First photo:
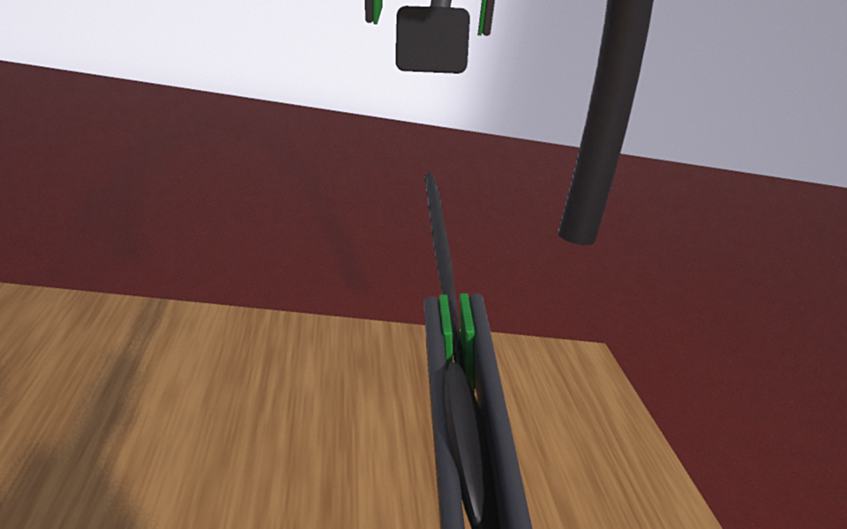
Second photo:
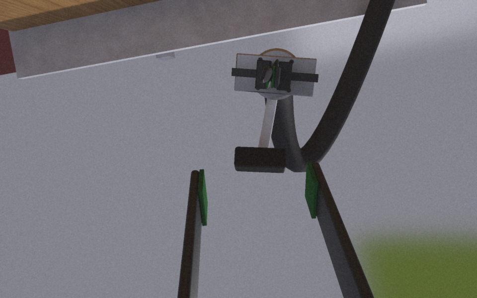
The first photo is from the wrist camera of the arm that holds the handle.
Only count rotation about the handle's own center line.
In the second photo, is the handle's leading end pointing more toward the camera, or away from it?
toward

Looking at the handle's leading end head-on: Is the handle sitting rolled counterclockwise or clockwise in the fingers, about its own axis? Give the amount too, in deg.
15.4° clockwise

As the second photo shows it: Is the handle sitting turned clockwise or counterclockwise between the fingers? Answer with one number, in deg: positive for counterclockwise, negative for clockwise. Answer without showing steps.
-15.4
